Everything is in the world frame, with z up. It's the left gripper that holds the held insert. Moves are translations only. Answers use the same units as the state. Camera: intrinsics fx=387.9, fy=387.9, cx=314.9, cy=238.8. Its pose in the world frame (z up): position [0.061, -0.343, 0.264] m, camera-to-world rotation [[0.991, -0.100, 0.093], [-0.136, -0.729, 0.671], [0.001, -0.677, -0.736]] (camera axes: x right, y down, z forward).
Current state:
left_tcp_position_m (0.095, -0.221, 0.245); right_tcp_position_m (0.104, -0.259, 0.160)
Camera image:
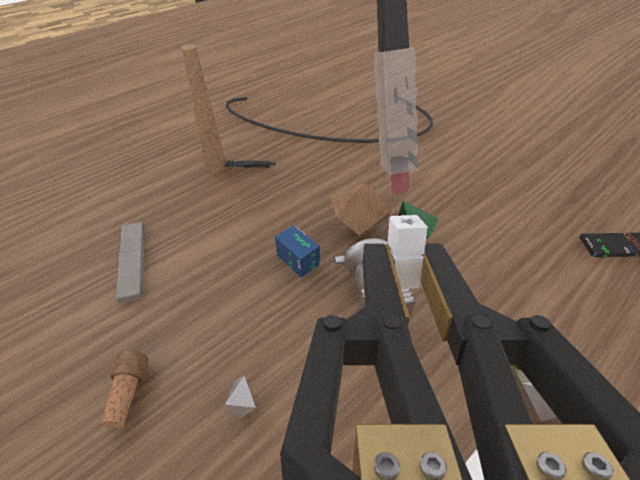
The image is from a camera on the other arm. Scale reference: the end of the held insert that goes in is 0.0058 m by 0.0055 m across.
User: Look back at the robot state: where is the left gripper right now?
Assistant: (0.095, -0.221, 0.245)
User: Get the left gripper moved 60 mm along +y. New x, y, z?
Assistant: (0.095, -0.161, 0.245)
